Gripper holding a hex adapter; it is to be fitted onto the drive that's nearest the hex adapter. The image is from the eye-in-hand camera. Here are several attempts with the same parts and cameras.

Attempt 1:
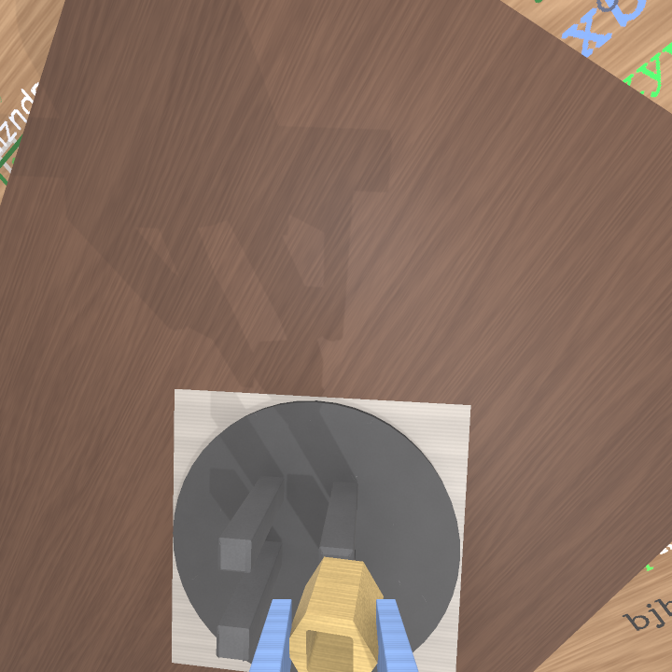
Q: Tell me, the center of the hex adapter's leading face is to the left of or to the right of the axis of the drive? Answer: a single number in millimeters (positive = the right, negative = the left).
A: 3.8
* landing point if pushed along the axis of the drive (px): [345, 568]
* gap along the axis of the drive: 10.8 mm

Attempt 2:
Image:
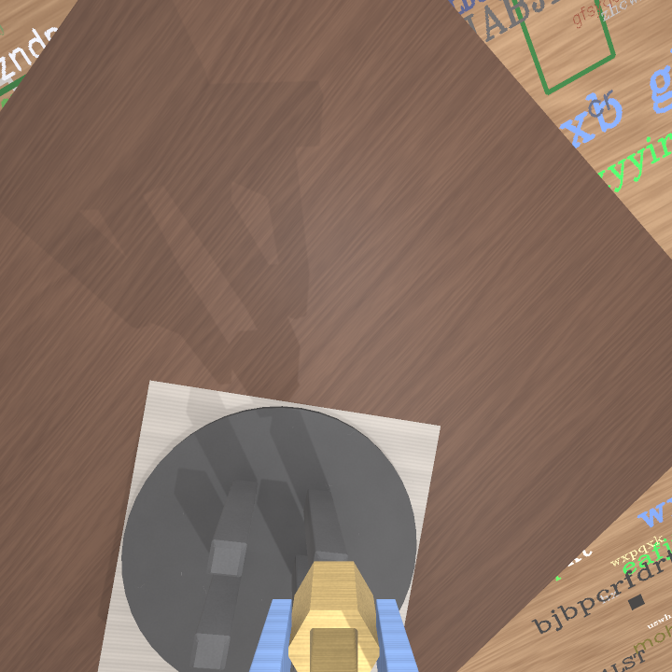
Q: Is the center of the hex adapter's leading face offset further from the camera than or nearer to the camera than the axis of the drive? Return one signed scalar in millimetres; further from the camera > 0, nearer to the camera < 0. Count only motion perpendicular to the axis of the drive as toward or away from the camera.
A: -1.7
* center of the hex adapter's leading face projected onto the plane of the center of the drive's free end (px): [329, 567]
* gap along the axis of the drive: 14.8 mm

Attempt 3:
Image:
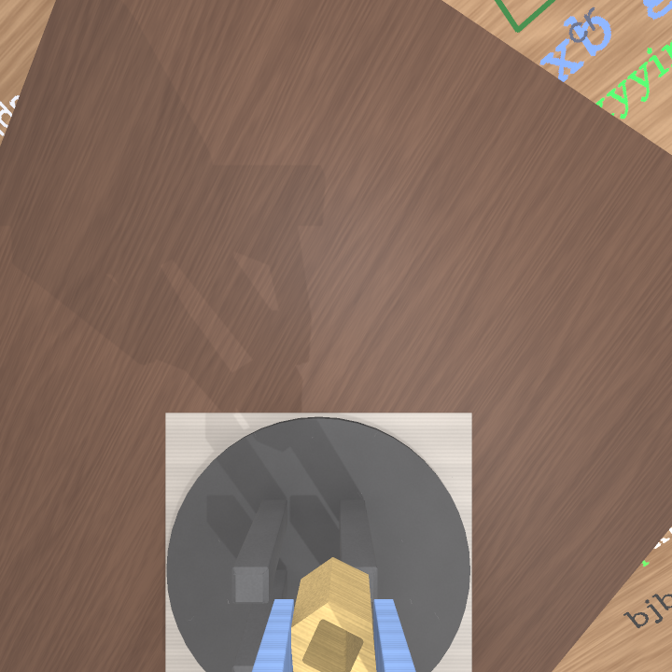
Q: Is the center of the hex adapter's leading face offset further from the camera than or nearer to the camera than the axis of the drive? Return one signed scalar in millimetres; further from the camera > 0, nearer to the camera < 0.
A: -0.5
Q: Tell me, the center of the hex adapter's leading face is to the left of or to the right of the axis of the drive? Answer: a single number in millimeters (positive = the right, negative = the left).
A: -8.0
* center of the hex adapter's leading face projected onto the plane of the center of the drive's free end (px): [336, 588]
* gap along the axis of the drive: 4.2 mm
